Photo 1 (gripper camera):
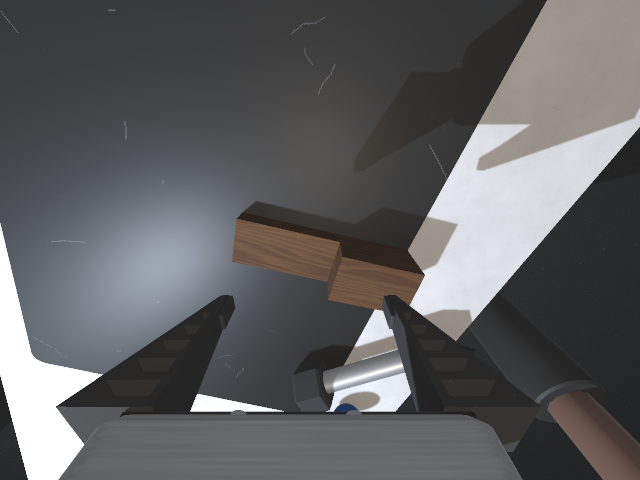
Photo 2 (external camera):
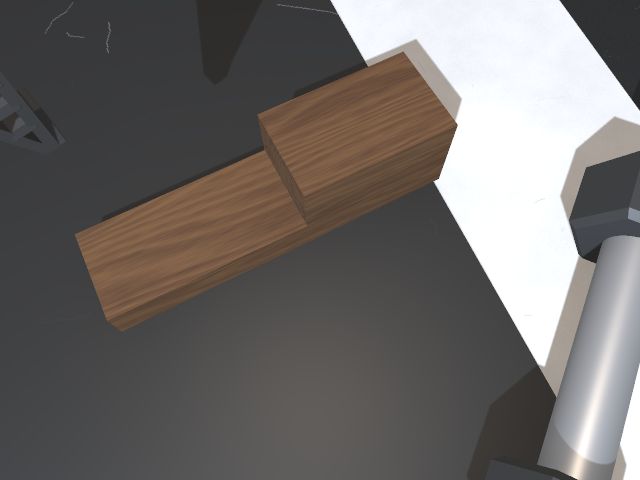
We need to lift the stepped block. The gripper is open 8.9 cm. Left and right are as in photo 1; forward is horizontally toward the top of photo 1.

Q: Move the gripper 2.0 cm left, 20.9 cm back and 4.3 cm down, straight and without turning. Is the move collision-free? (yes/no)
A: yes

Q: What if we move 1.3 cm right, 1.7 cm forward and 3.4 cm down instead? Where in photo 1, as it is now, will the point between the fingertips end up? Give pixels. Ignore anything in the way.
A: [328, 249]

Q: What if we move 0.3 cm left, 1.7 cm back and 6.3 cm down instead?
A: [308, 269]

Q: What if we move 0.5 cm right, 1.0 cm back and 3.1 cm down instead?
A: [317, 284]

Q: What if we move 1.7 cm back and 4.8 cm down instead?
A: [311, 279]

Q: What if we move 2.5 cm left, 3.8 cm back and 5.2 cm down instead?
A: [283, 297]

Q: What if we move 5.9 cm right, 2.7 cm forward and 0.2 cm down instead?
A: [413, 261]

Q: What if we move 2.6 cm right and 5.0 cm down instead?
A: [343, 260]

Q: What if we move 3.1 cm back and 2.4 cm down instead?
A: [310, 313]
